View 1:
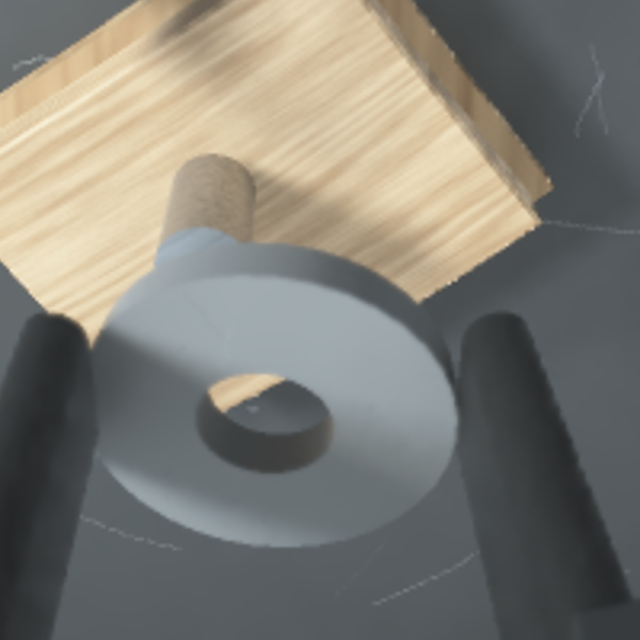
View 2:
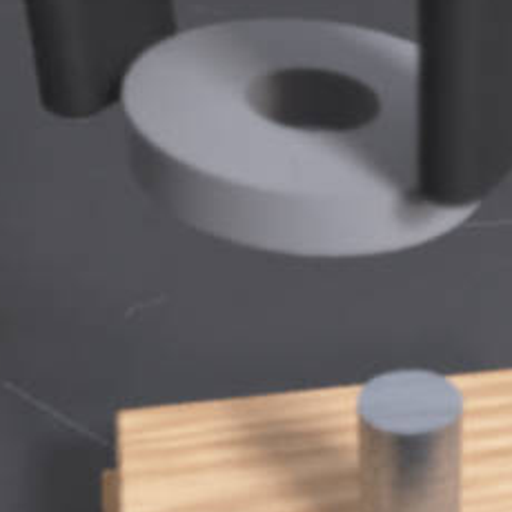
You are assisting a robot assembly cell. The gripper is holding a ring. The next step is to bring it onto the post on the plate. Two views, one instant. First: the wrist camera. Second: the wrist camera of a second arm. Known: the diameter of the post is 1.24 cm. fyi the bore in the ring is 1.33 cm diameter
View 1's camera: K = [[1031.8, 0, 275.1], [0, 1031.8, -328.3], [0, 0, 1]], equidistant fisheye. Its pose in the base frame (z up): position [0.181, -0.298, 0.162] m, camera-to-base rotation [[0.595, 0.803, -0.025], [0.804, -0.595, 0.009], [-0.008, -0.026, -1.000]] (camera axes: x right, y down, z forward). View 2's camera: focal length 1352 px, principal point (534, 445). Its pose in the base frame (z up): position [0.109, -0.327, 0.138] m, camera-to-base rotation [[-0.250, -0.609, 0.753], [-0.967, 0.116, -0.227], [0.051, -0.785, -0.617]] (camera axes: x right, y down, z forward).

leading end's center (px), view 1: (272, 386)
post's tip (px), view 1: (202, 267)
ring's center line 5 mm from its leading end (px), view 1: (266, 416)
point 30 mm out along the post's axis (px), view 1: (181, 409)
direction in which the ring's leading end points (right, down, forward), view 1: [0.12, 0.03, 0.99]
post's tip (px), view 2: (410, 401)
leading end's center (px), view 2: (310, 158)
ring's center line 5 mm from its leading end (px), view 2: (313, 113)
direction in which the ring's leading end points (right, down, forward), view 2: [-0.15, 0.75, 0.65]
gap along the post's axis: 30.3 mm
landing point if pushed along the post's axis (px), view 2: (324, 397)
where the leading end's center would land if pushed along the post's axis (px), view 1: (275, 244)
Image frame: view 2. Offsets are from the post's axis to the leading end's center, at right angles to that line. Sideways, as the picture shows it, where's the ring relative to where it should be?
Too far left
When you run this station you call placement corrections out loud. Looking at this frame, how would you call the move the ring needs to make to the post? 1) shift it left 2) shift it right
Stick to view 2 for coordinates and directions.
2
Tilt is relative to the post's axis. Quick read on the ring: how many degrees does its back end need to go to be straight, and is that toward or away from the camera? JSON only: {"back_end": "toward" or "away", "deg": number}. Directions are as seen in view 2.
{"back_end": "away", "deg": 3}
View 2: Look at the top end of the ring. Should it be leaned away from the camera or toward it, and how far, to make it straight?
Away from the camera, 3 degrees
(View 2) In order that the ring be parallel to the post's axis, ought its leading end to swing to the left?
no
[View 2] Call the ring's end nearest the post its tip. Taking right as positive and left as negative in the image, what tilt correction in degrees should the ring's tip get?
6°
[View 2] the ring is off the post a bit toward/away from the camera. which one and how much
away, 1.2 mm
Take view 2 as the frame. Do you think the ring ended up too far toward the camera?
No
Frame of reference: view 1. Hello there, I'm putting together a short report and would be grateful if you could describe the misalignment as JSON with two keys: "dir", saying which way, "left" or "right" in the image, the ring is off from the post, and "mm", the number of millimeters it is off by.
{"dir": "right", "mm": 8.9}
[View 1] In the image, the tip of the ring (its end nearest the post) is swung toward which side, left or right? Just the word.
right
